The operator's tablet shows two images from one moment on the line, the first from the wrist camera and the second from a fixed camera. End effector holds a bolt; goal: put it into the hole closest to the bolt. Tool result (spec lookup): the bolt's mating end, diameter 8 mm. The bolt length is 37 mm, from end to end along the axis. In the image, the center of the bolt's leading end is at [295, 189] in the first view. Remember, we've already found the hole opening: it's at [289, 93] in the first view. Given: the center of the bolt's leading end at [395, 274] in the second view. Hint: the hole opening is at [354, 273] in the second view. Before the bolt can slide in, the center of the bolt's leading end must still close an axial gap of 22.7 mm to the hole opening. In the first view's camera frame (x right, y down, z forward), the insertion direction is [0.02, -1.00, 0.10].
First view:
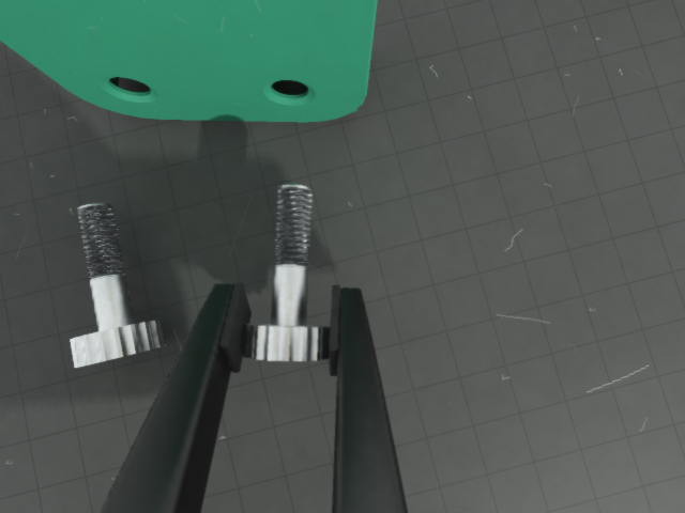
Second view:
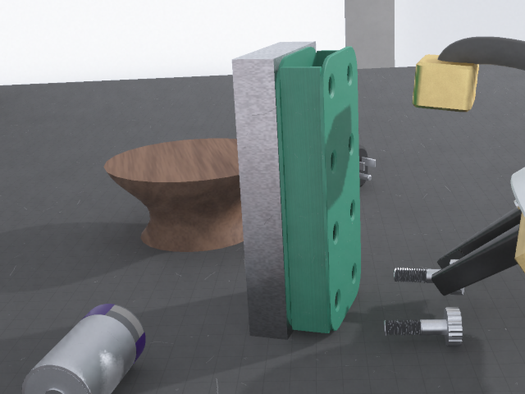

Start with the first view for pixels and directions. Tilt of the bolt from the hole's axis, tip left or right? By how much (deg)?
right, 1°
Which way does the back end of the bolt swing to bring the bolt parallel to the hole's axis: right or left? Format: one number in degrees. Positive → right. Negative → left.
1
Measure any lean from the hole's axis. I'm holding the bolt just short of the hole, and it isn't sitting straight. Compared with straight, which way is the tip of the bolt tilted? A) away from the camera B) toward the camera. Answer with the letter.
A
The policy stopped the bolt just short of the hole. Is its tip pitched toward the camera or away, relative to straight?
Its tip is pitched away from the camera.
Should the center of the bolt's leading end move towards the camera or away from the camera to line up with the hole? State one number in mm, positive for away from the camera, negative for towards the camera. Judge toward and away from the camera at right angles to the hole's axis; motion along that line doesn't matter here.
0.5
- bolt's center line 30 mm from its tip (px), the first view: [288, 323]
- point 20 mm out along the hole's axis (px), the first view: [286, 177]
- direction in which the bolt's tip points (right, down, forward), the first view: [0.03, -0.99, 0.14]
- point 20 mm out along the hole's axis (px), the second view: [389, 276]
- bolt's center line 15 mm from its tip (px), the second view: [422, 275]
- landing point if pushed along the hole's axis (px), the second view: [355, 271]
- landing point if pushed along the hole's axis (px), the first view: [298, 93]
